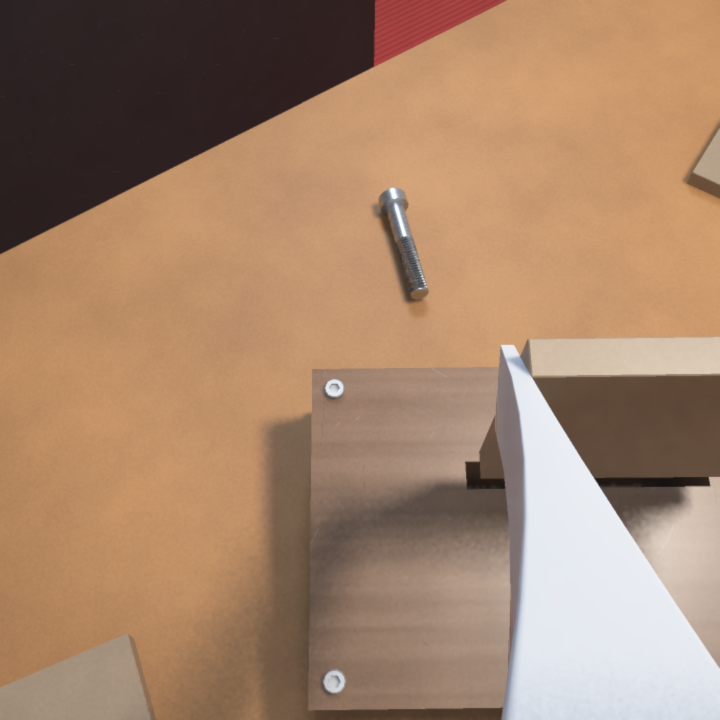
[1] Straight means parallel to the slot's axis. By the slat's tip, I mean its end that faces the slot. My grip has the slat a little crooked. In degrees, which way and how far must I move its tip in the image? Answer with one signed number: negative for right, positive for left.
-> 2°
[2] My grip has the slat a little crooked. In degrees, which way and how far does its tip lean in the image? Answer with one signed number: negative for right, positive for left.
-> -2°
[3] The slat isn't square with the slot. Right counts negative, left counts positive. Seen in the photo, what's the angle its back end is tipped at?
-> 2°
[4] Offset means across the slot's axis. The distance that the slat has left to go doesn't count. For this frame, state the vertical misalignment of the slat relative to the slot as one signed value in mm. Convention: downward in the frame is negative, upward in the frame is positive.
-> -2.2 mm
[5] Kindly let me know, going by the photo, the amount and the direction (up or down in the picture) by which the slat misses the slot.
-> Down, 2.2 mm
